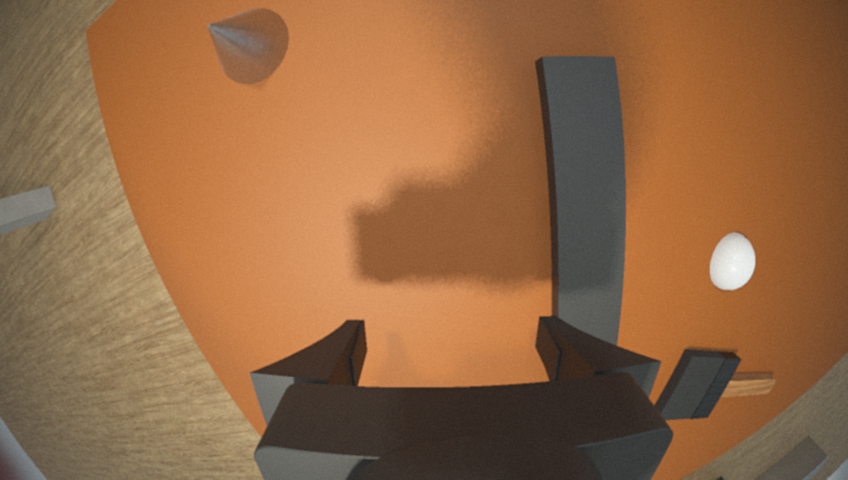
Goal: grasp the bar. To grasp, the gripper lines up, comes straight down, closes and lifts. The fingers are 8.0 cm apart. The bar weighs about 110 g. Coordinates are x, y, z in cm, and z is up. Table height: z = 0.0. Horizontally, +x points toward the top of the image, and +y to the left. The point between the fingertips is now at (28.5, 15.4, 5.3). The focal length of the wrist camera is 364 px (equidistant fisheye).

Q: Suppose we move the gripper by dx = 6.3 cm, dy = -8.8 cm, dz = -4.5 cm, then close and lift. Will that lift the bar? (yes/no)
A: yes
